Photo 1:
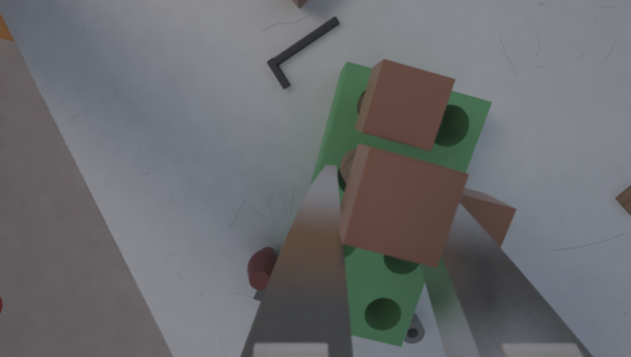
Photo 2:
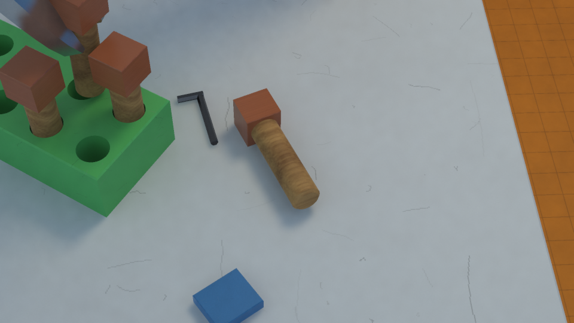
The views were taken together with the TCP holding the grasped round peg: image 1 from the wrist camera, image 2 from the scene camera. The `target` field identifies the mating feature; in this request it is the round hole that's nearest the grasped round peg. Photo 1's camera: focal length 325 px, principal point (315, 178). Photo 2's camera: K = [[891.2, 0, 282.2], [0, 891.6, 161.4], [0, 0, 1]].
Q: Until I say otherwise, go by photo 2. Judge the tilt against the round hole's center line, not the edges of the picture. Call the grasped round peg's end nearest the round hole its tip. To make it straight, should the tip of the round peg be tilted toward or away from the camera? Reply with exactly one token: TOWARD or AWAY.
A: TOWARD
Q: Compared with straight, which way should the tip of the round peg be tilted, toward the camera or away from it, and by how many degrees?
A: Toward the camera, 2°
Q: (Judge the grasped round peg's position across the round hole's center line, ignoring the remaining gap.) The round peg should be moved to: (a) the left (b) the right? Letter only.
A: a
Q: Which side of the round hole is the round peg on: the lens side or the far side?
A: the lens side
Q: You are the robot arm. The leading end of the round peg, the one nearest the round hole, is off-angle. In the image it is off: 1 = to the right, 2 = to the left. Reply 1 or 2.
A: 2
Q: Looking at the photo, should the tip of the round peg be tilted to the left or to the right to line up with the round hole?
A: To the right.
